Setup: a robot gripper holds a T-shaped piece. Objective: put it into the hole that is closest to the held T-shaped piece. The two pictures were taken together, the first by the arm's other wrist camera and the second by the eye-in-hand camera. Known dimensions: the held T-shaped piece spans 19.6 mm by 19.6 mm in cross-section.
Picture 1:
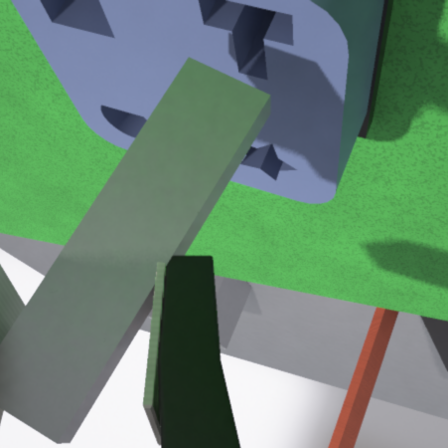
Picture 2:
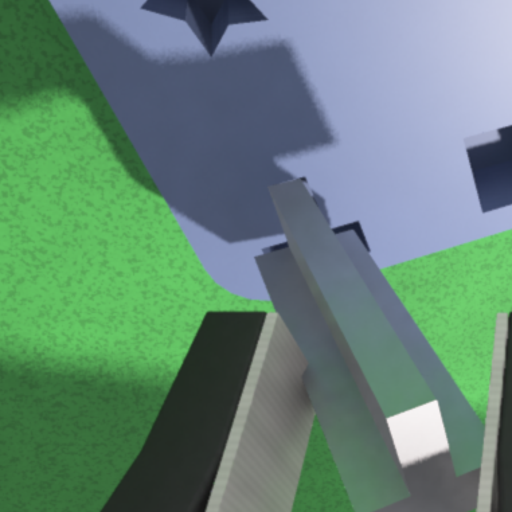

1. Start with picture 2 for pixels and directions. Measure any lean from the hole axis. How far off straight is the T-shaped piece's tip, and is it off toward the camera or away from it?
4.9°, away from the camera
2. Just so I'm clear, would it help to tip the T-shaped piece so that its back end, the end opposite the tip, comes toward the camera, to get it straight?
No
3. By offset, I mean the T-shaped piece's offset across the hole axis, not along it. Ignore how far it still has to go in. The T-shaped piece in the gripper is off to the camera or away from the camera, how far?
To the camera, 5.4 mm.
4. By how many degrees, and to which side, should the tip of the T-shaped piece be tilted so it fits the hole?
7.4° to the right
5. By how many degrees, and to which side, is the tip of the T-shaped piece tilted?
7.4° to the left
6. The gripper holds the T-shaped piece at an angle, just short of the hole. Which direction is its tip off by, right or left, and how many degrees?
Left, 7.4 degrees
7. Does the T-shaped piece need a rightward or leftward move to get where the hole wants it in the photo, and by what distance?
Rightward, 1.4 mm
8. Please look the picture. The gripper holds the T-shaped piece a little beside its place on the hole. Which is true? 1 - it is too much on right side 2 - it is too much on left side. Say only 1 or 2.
2
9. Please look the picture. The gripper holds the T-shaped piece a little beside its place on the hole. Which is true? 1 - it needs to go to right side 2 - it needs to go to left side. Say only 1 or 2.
1
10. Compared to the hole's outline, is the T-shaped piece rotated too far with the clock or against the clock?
with
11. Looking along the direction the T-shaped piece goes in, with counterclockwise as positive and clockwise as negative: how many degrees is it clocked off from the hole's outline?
-5.1°
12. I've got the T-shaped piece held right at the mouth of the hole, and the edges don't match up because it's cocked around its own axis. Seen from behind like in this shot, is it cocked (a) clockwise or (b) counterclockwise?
a
